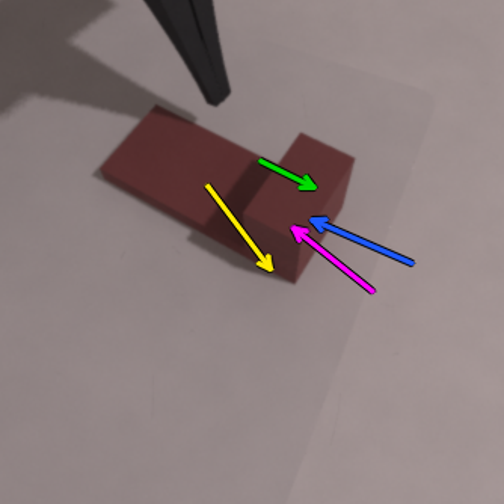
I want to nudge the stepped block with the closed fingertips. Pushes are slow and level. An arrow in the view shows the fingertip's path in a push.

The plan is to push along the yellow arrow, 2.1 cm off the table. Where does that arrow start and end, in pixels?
From (207, 185) to (270, 269)

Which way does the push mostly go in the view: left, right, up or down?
down

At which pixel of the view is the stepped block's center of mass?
(253, 195)

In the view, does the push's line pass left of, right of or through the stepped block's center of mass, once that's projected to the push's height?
Left of it

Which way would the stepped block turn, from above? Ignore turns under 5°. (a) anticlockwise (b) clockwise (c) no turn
a
